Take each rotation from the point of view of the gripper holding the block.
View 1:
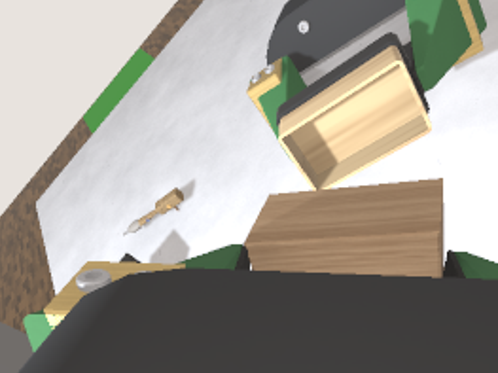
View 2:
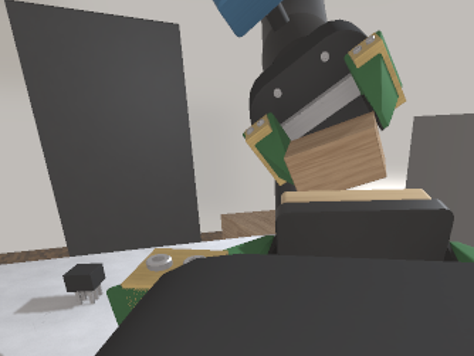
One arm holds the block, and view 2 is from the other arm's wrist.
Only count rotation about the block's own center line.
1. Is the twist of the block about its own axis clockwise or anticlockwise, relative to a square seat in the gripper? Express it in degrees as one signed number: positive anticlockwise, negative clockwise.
12

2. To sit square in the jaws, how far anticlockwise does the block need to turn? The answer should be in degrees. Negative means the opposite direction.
-12
